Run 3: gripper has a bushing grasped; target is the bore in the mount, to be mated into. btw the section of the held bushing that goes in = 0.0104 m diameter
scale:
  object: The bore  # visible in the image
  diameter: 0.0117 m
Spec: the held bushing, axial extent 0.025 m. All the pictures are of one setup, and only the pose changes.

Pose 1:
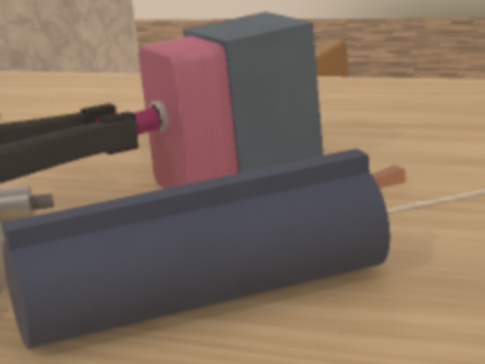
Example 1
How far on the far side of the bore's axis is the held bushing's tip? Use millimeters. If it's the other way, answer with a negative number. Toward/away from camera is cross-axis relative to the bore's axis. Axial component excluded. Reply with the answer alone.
1.8
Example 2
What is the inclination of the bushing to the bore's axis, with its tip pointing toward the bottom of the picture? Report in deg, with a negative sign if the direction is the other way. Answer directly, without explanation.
-2
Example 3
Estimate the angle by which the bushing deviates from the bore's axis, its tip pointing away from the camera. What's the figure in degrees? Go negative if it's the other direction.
-1
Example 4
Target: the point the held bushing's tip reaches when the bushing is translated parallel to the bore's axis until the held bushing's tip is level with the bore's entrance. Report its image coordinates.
(154, 118)

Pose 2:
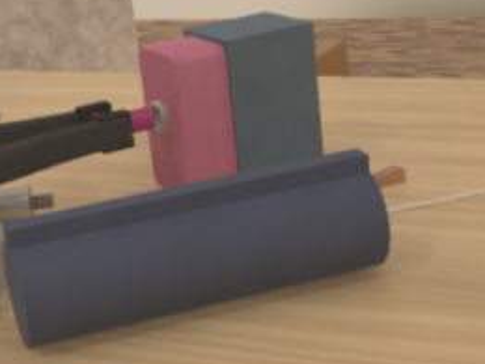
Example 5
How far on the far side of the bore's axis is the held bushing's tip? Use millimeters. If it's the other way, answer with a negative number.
-7.4
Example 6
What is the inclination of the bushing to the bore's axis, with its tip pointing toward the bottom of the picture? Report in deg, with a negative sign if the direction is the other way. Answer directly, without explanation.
0
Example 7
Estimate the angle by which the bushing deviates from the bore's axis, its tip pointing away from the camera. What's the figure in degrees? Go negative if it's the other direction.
0
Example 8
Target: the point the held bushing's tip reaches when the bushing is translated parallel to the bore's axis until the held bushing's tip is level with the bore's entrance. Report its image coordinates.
(162, 114)

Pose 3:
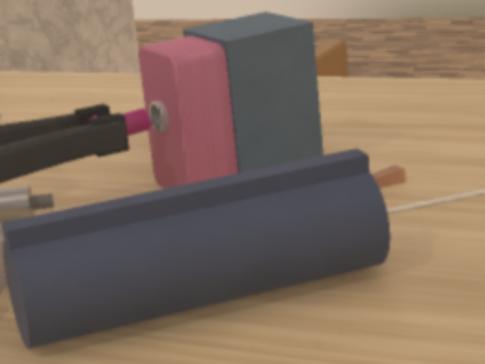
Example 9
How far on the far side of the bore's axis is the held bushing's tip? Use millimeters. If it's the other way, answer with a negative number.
1.7
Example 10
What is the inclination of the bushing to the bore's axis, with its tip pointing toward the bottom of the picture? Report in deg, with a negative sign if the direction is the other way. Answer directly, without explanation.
-2
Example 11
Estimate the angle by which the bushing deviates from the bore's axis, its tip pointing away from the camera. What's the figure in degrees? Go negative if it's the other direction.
6
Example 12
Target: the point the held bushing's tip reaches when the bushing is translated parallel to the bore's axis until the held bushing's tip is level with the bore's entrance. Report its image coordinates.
(154, 117)
